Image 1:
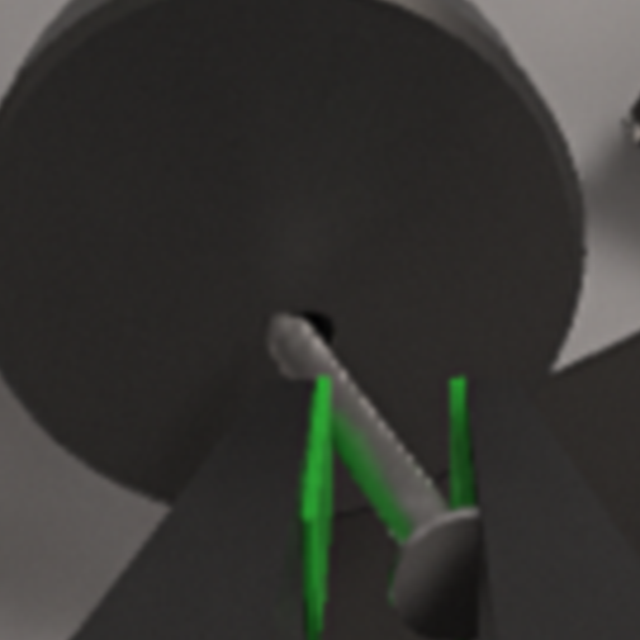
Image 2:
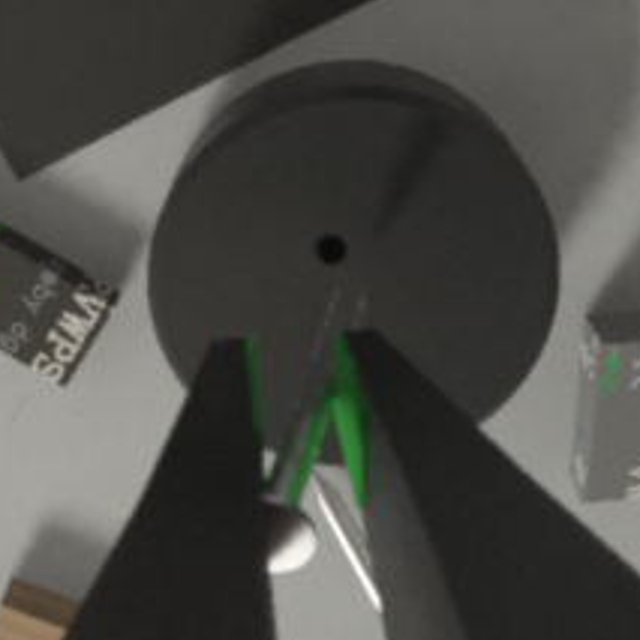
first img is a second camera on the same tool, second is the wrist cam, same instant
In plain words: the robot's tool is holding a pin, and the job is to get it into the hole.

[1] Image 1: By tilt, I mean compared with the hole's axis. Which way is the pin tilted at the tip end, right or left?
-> Left
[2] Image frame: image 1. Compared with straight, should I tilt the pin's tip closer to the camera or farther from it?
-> Closer to the camera.
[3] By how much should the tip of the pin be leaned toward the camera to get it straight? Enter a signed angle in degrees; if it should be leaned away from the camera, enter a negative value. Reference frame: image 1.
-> 5°
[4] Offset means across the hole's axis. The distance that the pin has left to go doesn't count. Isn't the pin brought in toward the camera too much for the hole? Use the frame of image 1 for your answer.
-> Yes
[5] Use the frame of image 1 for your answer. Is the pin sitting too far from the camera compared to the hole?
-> No
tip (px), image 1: (274, 317)
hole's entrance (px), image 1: (311, 333)
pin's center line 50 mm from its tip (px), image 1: (421, 521)
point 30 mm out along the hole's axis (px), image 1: (326, 476)
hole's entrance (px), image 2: (331, 249)
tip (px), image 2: (357, 275)
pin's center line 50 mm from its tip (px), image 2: (287, 480)
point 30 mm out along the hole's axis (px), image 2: (335, 332)
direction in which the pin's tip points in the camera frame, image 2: [0.29, -0.41, 0.87]
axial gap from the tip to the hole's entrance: 2.7 mm
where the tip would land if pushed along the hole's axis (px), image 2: (356, 268)
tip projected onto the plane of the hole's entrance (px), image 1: (274, 306)
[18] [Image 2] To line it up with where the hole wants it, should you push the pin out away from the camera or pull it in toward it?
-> Pull in
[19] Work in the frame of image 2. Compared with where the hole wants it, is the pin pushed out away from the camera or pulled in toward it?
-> Pushed out
